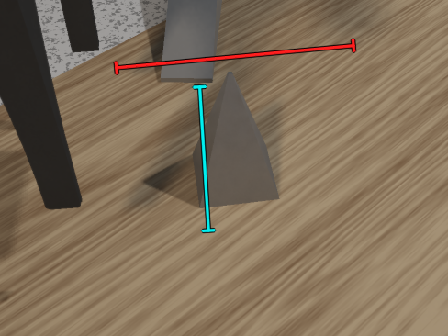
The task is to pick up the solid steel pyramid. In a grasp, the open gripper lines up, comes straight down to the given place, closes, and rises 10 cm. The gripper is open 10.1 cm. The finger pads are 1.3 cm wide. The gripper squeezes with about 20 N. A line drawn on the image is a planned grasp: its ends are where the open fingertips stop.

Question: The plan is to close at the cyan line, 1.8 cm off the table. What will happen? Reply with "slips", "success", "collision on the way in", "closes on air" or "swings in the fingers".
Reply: success
